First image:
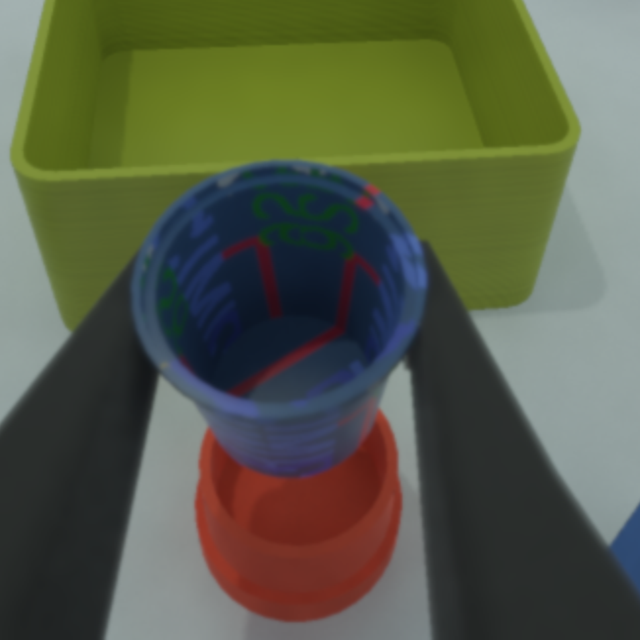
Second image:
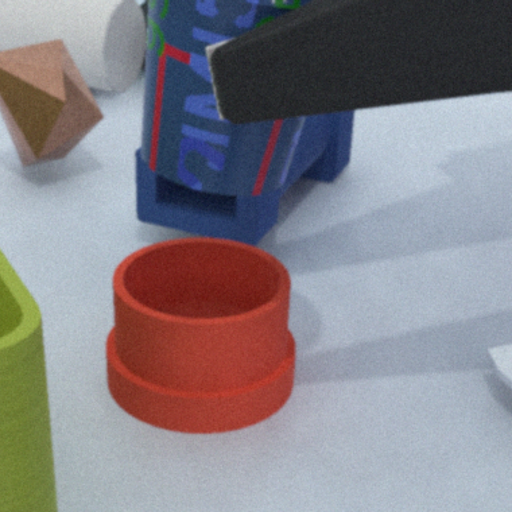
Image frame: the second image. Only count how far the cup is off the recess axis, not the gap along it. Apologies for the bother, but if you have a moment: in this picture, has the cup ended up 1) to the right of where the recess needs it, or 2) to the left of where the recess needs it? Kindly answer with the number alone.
1
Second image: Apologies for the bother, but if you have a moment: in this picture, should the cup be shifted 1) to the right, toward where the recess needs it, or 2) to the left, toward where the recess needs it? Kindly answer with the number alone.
2
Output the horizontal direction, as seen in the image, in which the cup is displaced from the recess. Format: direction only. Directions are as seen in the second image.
right
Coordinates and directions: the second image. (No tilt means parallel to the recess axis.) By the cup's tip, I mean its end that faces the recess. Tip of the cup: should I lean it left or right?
Right.
